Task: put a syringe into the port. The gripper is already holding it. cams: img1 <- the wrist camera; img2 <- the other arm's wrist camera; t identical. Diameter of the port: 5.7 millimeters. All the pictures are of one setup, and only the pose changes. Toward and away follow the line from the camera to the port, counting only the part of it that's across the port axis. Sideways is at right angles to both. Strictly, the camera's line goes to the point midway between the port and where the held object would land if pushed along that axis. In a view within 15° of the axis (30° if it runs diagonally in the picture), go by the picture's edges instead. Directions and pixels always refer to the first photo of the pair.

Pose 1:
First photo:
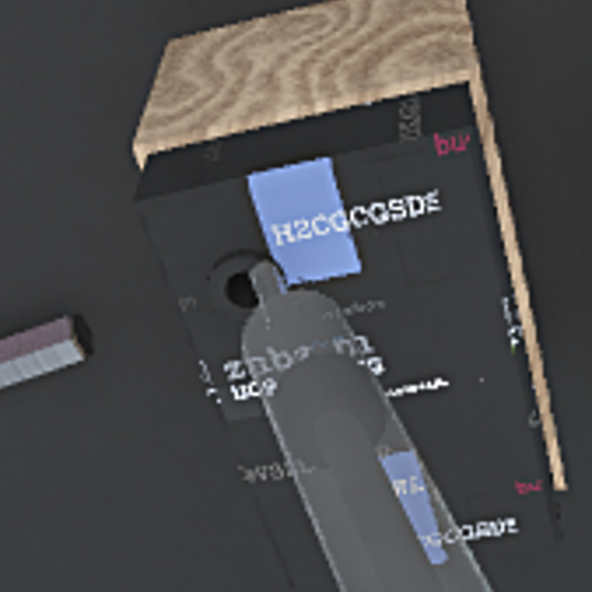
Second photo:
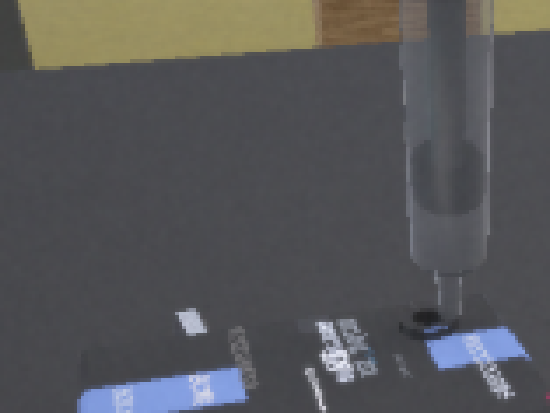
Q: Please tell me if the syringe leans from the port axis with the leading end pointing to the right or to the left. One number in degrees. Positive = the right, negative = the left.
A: -17
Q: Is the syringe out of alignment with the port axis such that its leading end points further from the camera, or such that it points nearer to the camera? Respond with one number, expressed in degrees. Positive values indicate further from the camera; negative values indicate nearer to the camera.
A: 4
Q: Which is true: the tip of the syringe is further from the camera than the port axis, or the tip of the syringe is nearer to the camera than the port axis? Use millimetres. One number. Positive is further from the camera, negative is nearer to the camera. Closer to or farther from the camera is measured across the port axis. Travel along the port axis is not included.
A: -4.2
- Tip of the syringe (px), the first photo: [264, 273]

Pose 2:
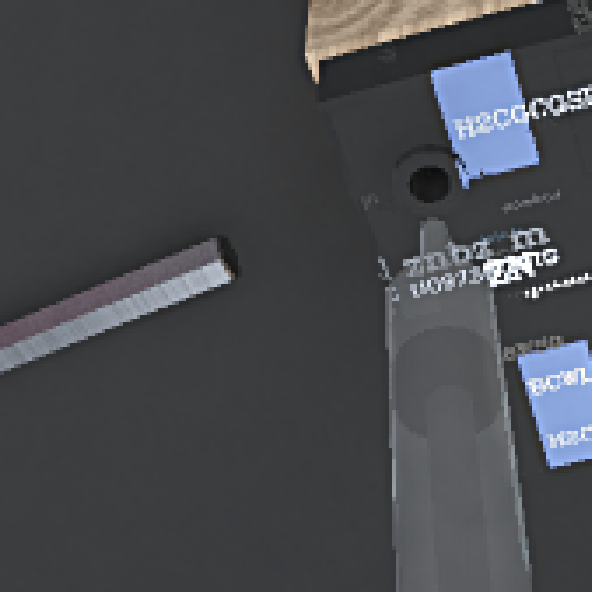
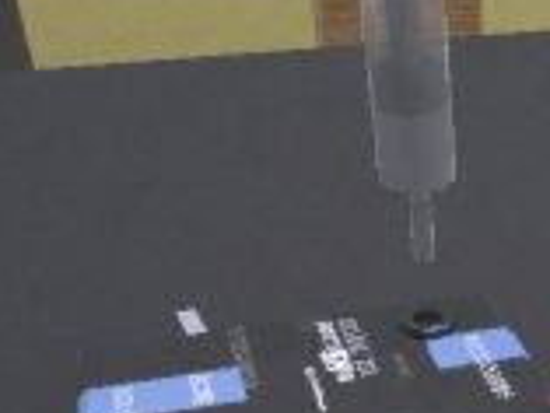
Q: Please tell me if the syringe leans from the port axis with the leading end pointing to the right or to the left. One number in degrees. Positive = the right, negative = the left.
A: 0
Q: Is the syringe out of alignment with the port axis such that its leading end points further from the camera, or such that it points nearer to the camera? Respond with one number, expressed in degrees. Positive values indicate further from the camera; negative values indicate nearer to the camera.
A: -2
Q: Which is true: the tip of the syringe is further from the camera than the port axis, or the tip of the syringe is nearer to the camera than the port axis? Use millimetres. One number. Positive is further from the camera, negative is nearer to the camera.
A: 0.1
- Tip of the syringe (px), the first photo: [433, 230]

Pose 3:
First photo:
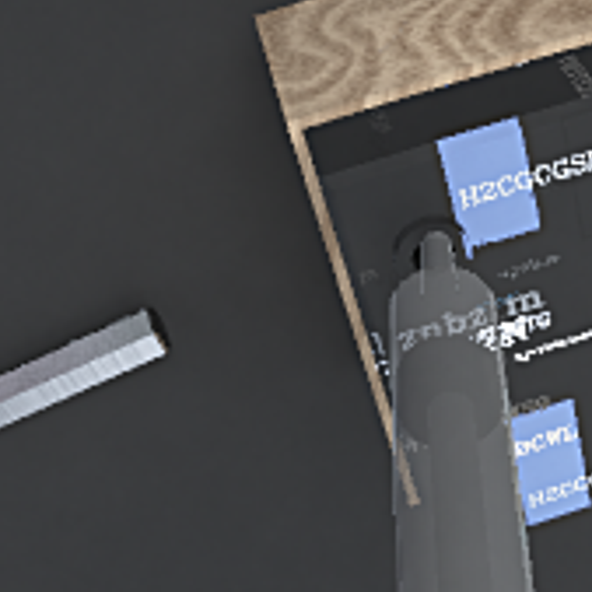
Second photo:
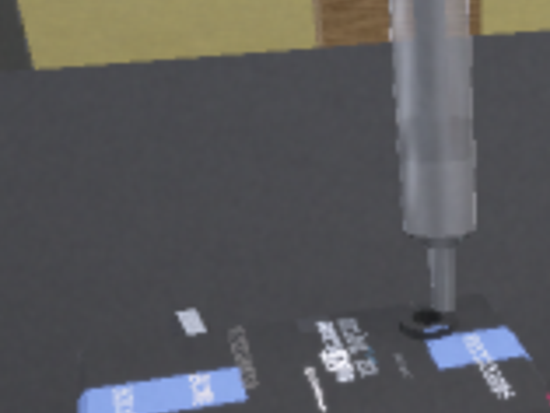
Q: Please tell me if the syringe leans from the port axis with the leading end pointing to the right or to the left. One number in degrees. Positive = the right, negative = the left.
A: 10
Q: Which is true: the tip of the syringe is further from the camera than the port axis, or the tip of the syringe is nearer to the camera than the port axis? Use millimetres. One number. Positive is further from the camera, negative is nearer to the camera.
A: -2.7
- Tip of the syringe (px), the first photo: [436, 243]

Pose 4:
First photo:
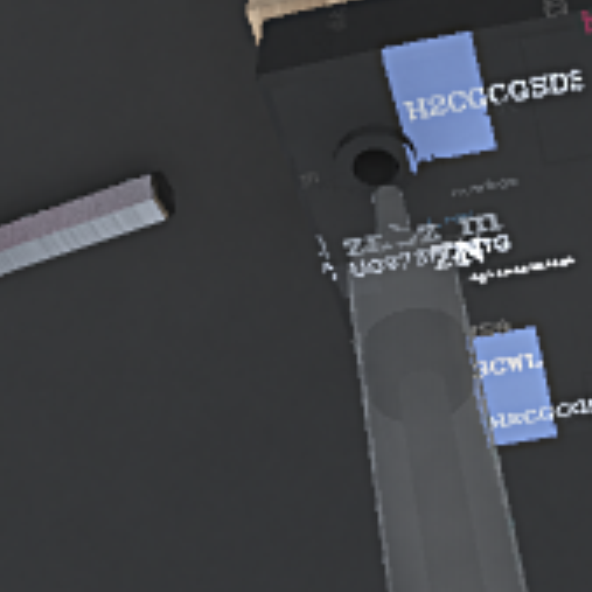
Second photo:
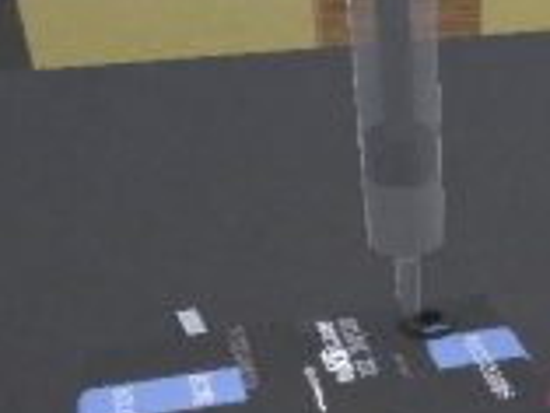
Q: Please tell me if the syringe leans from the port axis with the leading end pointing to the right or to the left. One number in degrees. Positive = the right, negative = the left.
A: -5
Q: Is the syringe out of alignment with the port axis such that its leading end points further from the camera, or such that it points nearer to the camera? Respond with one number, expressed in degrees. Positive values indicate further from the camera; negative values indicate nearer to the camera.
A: 0
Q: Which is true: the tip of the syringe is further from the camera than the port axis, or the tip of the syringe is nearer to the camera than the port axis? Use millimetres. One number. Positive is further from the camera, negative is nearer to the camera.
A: 3.0
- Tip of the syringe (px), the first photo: [387, 196]
